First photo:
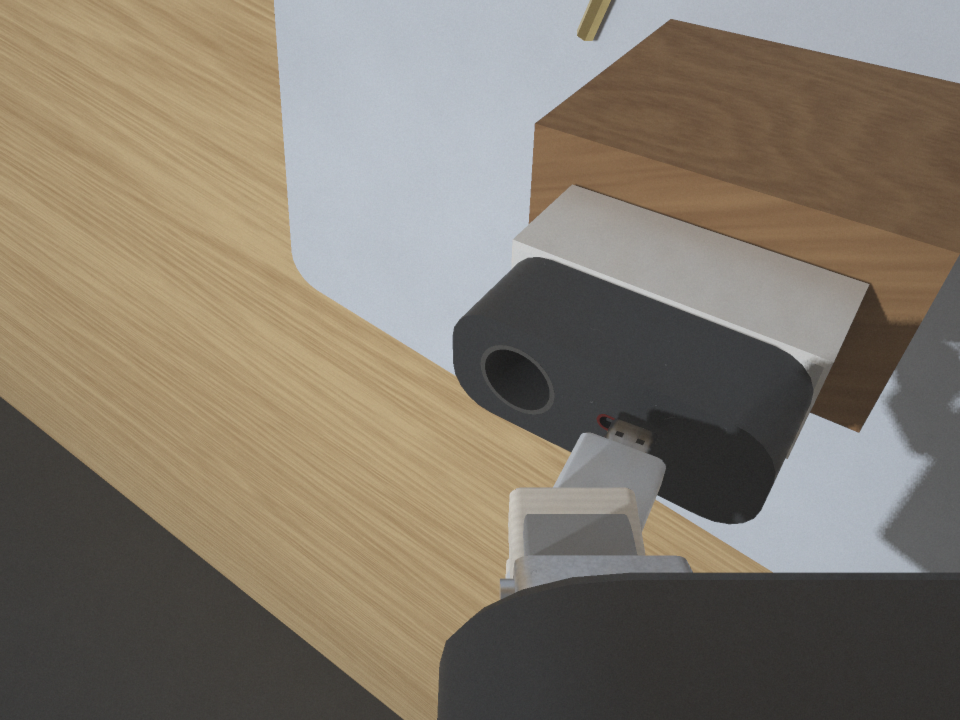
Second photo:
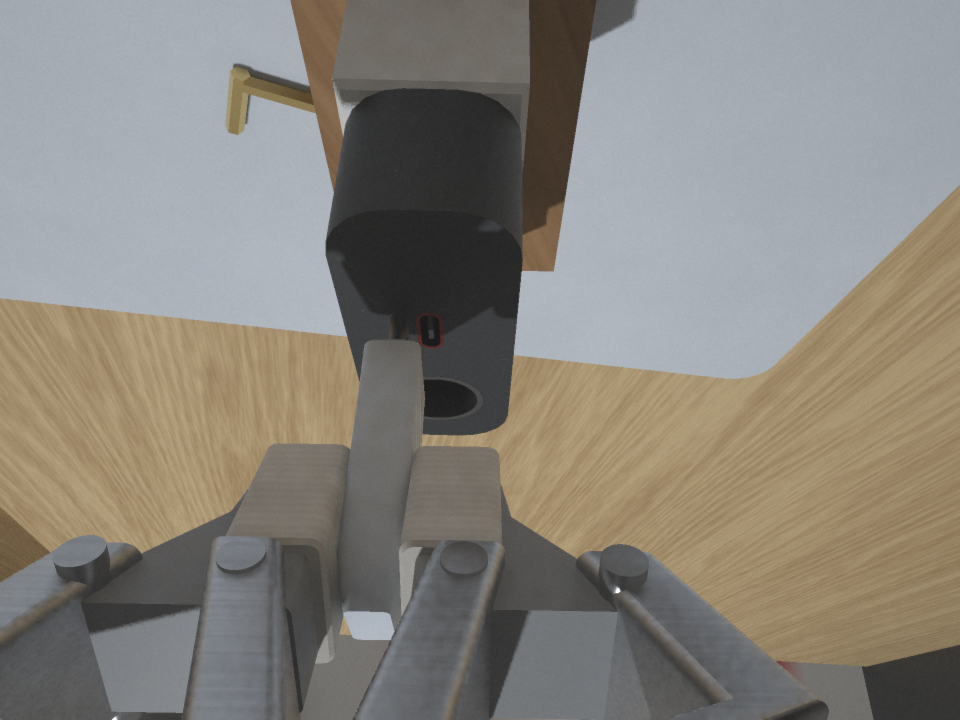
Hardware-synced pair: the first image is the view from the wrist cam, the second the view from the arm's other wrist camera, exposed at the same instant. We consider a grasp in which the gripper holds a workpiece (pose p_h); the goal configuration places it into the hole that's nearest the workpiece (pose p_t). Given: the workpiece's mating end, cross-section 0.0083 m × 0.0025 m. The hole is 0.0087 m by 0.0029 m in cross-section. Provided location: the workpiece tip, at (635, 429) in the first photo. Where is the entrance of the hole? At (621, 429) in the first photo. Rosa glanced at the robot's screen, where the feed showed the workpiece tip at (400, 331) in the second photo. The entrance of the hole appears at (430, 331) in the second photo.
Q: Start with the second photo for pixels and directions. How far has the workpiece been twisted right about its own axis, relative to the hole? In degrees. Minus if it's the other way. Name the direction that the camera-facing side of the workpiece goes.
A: 0
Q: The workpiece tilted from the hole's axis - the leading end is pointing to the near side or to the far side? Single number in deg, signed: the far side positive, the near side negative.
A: 7
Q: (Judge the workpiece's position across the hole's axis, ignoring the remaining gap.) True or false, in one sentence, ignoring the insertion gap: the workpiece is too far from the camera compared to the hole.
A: False, it is not too far from the camera.
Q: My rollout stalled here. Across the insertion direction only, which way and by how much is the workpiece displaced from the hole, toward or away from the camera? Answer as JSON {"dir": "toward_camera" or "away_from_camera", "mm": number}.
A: {"dir": "toward_camera", "mm": 2.6}
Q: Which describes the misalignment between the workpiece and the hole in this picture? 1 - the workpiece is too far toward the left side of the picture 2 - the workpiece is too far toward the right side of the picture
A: 1
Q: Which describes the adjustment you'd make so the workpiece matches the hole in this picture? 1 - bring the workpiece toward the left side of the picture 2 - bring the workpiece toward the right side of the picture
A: 2
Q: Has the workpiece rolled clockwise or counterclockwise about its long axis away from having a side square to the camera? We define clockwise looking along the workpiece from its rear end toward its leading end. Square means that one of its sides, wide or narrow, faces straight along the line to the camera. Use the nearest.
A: counterclockwise
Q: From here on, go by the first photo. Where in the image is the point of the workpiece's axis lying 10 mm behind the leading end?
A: (615, 471)
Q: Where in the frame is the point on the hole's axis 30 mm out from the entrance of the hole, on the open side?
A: (536, 552)
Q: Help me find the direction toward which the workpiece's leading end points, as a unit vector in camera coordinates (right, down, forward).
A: [0.45, -0.63, 0.63]
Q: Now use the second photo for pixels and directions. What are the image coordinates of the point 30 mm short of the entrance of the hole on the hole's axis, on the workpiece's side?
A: (416, 525)
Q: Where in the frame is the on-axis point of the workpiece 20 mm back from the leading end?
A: (388, 451)
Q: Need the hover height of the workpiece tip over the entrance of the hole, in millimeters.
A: 2.1 mm
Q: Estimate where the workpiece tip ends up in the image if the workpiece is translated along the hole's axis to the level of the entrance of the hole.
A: (401, 319)
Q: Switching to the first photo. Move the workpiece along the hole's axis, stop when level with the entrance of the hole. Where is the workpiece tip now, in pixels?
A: (640, 421)
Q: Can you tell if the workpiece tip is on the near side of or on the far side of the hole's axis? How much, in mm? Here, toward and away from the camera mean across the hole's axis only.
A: near side, 4.7 mm
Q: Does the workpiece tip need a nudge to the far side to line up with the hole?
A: yes
